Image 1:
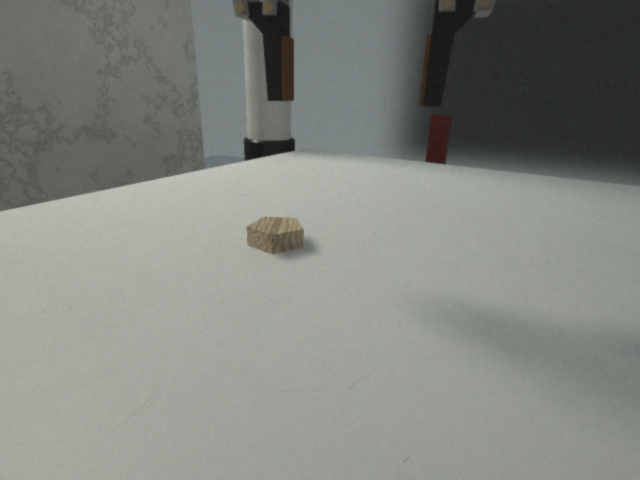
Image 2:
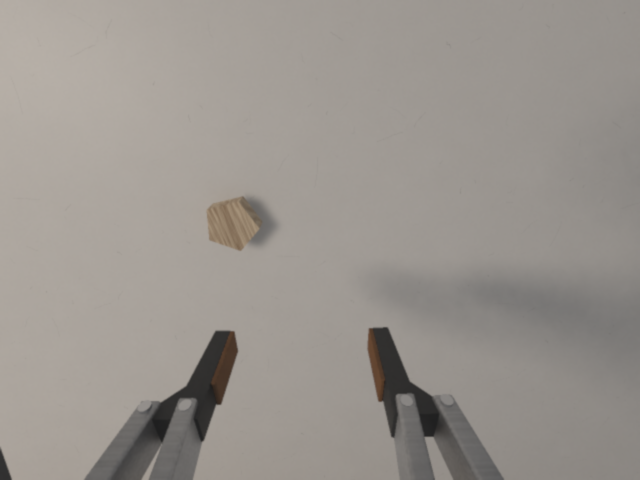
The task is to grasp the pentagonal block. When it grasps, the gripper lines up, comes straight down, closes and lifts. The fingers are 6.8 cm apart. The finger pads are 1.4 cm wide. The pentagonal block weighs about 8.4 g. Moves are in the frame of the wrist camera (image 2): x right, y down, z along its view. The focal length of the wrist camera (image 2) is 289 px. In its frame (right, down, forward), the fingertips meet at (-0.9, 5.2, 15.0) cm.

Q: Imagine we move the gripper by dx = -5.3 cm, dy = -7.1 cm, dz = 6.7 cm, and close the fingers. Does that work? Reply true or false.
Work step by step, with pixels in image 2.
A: Open fingertips: (191, 214) and (282, 212)
Their height above the table: 0.5 cm
Way in: clear.
The fingers overlap it by 0.9 cm from their tips.
Width at the pads: 3.6 cm
Once gripped, the pads press on it about 20° from head-on.
Weight: about 8.4 g
Center of mass: (233, 223), 0.7 cm horizontally from the middle of where it's gripped
The pads can hold that.
Answer: true

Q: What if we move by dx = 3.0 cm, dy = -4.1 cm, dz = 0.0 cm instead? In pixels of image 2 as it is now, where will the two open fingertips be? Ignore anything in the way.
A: (293, 262) and (424, 259)

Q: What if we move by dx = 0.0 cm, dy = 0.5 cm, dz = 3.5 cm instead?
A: (252, 329) and (358, 327)
